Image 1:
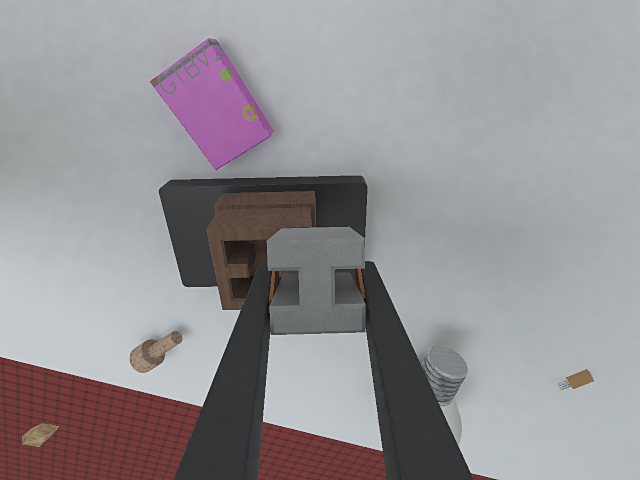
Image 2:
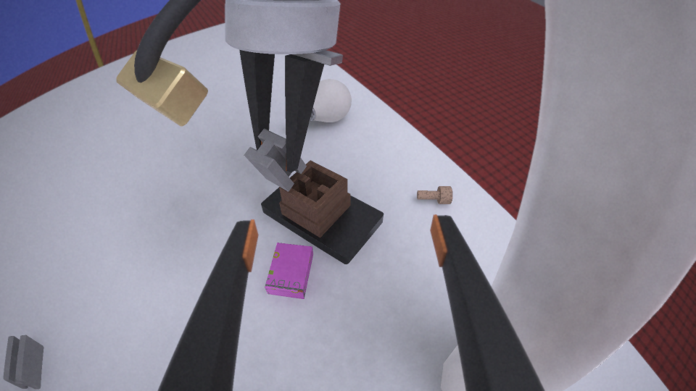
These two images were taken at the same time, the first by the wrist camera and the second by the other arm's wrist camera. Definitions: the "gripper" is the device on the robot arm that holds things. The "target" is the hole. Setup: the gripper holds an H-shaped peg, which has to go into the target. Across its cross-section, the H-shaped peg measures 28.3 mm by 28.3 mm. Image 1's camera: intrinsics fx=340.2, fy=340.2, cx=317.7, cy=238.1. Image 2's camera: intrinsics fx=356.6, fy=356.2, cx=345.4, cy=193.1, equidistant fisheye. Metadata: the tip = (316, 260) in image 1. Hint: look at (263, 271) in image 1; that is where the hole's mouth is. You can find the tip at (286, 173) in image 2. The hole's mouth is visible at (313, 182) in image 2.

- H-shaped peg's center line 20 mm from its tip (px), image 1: (316, 270)
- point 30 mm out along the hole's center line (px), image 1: (251, 316)
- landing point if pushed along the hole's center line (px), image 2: (287, 177)
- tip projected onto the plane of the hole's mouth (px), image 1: (316, 254)
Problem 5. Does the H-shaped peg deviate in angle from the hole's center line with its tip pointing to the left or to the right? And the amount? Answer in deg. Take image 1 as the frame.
3 deg right
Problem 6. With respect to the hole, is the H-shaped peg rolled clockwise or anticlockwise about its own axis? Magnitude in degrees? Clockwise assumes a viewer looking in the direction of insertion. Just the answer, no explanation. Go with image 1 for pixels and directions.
0 deg
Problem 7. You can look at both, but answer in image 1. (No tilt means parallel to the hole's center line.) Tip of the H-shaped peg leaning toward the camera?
No
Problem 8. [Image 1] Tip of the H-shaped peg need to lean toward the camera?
Yes
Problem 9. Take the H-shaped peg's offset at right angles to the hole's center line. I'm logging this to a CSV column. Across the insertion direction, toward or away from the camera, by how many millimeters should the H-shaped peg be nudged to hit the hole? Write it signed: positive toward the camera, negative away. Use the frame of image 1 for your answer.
-12.5
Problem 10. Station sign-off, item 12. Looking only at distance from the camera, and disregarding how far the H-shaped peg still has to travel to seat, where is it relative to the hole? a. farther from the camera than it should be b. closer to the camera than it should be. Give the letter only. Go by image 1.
b
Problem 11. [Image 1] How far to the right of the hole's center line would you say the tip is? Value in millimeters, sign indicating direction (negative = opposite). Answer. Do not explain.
+22.3
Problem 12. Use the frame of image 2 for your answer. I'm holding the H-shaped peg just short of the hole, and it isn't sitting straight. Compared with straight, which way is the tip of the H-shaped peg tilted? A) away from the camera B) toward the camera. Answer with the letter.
A
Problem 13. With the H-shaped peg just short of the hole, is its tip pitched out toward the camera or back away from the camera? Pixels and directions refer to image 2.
Back away from the camera
